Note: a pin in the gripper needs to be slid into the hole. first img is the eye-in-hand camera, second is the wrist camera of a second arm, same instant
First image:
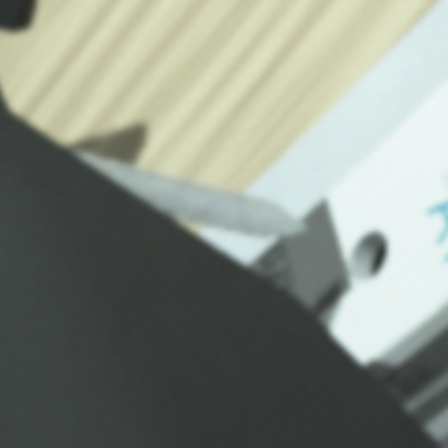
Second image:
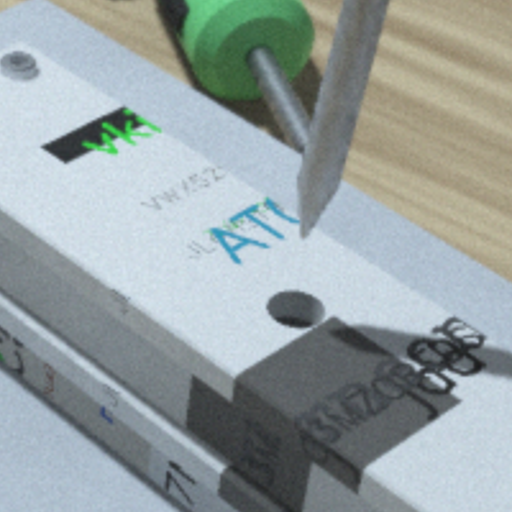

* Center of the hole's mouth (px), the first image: (368, 256)
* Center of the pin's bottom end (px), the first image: (304, 227)
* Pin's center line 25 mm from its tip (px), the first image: (157, 194)
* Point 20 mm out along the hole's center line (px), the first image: (247, 212)
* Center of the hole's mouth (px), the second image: (296, 309)
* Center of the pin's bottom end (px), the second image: (303, 238)
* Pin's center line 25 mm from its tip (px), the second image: (359, 25)
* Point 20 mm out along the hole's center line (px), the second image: (320, 166)
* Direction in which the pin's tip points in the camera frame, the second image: [-0.14, 0.84, 0.52]
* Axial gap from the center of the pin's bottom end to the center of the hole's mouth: 10.7 mm
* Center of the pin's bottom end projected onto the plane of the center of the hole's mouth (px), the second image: (290, 312)
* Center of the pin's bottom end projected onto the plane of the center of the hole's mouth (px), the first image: (366, 250)
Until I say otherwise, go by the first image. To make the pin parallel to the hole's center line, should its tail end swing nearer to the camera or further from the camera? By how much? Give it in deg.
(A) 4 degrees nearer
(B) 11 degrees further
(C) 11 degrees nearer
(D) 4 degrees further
B
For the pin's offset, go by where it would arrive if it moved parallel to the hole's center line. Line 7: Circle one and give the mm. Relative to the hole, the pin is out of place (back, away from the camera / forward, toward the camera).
Back, away from the camera, 0.7 mm
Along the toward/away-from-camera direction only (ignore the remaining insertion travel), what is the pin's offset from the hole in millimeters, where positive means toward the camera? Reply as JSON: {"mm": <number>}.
{"mm": -0.7}
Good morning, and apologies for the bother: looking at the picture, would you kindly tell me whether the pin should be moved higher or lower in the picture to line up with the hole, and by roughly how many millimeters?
Lower, by 0.6 mm
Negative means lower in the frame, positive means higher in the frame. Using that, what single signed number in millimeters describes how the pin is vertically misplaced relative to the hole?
+0.6 mm
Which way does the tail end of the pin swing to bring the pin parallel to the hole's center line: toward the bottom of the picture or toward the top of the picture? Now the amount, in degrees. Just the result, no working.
Up, 5 degrees
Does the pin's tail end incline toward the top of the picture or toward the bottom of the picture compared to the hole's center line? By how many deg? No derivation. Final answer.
Down, 5 degrees
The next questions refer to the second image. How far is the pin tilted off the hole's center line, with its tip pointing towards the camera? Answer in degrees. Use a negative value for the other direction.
12
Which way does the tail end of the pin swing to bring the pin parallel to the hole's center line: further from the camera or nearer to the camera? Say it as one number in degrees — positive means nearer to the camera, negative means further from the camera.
12
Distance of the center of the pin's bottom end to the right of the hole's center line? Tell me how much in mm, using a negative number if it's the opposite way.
-0.6
